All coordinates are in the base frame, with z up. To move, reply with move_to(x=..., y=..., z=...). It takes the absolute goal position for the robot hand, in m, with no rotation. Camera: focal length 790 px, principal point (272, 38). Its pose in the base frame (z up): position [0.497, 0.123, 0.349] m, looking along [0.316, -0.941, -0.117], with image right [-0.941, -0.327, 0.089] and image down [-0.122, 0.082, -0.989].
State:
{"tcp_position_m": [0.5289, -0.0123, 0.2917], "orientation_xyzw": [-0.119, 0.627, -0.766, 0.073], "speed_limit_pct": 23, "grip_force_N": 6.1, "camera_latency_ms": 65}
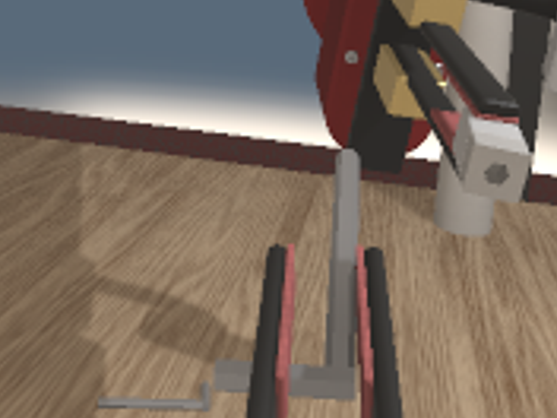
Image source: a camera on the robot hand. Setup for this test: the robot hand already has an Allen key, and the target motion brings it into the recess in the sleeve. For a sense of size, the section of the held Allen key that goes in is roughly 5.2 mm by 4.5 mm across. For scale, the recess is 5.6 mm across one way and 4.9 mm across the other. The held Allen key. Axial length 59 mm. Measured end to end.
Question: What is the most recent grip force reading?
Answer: 6.1 N
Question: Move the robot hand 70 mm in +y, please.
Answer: move_to(x=0.5289, y=0.0577, z=0.2917)
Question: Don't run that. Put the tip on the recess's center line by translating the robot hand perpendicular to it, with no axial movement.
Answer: move_to(x=0.4970, y=-0.0199, z=0.2899)
